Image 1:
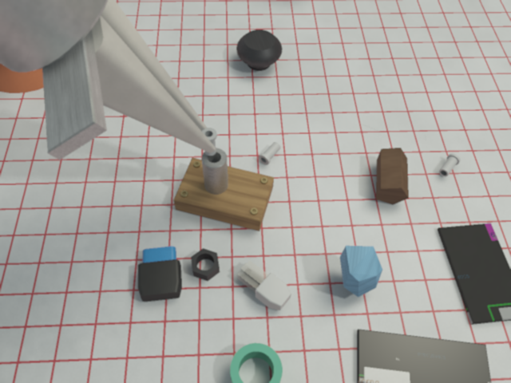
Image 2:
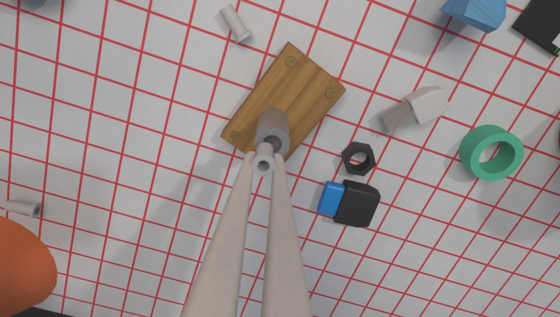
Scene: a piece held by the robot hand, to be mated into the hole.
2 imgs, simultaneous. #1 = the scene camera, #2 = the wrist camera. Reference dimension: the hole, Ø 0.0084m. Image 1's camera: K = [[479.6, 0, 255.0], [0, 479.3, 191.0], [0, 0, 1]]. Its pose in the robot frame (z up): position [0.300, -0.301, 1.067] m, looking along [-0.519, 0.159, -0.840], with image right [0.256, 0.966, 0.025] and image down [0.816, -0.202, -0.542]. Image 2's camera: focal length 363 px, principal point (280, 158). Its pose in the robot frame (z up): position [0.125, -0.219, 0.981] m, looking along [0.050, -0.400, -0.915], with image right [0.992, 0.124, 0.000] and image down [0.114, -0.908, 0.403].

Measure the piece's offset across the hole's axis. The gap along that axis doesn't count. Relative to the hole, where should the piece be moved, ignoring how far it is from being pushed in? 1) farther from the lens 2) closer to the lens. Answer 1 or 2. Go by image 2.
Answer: 2

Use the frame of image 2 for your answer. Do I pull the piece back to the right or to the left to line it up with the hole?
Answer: right
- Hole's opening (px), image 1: (214, 157)
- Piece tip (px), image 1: (210, 151)
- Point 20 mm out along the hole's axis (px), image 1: (212, 135)
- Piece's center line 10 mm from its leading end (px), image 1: (209, 140)
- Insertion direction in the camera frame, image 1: [-0.03, 0.54, 0.84]
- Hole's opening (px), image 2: (272, 144)
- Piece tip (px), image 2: (265, 149)
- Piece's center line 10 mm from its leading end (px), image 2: (264, 159)
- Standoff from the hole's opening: 3.0 mm
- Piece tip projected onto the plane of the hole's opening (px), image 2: (265, 147)
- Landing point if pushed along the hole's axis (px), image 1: (210, 154)
